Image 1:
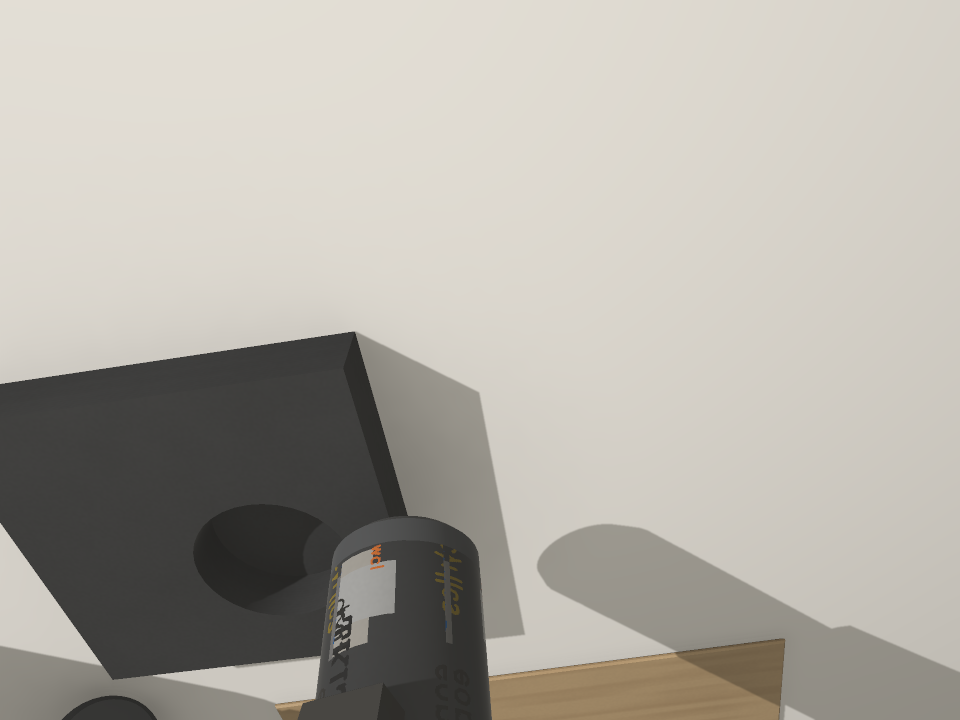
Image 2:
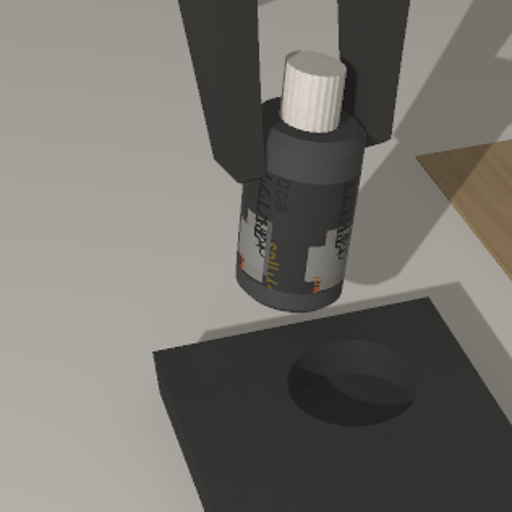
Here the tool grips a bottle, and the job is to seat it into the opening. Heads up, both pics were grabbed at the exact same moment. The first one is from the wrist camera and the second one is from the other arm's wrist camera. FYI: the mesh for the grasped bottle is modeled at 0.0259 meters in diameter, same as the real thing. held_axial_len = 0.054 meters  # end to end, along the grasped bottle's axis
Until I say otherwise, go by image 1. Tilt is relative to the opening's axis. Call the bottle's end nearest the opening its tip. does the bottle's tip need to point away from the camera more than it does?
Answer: yes
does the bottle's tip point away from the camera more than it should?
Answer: no
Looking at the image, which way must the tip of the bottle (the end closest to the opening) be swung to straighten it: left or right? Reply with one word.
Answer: right
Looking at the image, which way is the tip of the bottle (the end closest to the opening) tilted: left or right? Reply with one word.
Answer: left
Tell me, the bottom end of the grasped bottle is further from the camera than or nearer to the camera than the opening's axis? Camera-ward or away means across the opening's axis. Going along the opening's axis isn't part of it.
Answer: Nearer
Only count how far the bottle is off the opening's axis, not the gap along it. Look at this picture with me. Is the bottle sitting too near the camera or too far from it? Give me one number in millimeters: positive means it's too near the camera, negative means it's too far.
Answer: +17.6 mm
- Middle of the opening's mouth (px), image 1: [273, 563]
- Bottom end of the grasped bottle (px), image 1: [406, 553]
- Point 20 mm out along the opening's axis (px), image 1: [244, 652]
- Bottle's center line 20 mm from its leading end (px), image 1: [404, 663]
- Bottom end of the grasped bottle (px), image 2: [288, 287]
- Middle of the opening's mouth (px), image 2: [353, 381]
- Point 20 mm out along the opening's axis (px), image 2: [353, 312]
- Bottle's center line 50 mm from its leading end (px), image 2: [313, 84]
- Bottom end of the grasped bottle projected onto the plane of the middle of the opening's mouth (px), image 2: [290, 314]
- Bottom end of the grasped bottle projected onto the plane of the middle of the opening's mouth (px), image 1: [410, 521]
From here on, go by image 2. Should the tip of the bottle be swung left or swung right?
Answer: It should be swung right.
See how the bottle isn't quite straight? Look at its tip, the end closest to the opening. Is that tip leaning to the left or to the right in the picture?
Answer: Left
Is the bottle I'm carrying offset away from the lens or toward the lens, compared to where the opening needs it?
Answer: It's offset away from the lens.
